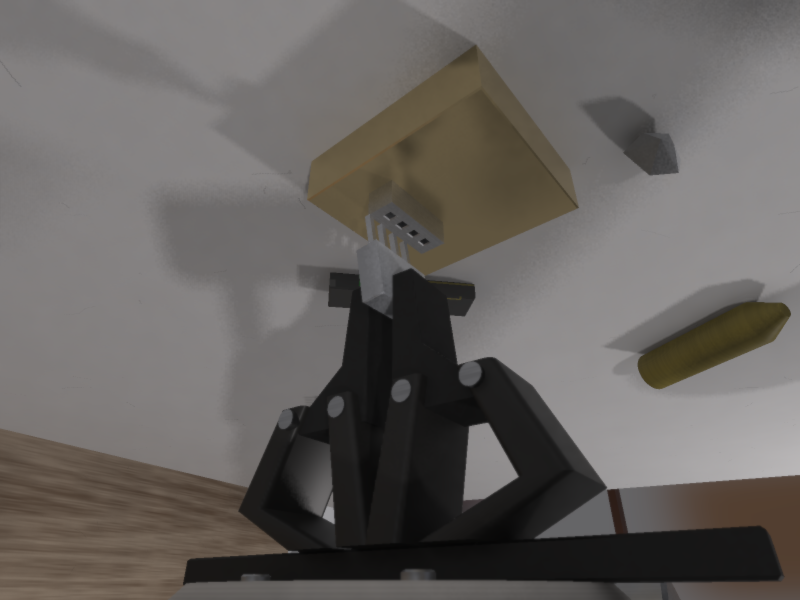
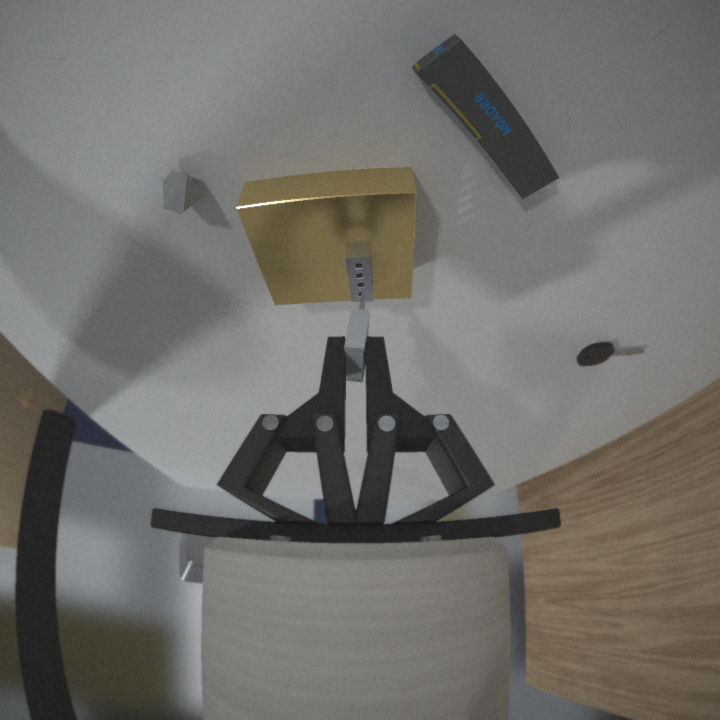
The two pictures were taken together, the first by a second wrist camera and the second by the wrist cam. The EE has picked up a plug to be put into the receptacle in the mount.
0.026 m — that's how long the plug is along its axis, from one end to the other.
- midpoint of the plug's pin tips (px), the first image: [386, 230]
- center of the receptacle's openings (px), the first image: [407, 229]
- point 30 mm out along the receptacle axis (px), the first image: [409, 324]
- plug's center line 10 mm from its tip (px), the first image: [391, 260]
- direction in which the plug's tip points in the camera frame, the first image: [-0.14, -0.84, 0.52]
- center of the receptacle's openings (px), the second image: [360, 281]
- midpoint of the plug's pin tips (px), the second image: [363, 306]
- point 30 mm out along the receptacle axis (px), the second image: [360, 353]
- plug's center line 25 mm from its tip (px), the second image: [354, 363]
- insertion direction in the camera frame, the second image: [0.00, -0.86, 0.51]
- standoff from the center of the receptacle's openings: 5.0 mm
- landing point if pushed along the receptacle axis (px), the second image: [363, 295]
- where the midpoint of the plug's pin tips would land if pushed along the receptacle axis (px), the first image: [387, 216]
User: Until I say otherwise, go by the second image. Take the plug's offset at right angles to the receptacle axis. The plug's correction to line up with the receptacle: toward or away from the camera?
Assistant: Toward
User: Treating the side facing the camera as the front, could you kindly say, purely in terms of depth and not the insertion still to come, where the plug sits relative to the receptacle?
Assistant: Behind it
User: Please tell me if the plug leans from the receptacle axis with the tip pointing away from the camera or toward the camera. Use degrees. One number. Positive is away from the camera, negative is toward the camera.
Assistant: +3
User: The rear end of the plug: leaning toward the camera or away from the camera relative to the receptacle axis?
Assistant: toward
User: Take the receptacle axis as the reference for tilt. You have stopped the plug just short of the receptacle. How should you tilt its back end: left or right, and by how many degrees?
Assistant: Right, 7°
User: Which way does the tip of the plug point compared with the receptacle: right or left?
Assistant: Right
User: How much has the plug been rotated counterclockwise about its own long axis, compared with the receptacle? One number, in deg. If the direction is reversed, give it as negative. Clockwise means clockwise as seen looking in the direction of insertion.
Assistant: -5
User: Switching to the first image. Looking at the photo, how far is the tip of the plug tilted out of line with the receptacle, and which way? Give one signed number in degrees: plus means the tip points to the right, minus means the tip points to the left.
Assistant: -8°
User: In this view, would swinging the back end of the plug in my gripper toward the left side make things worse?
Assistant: No
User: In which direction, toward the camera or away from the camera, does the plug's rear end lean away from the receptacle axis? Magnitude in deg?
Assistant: toward, 2 degrees
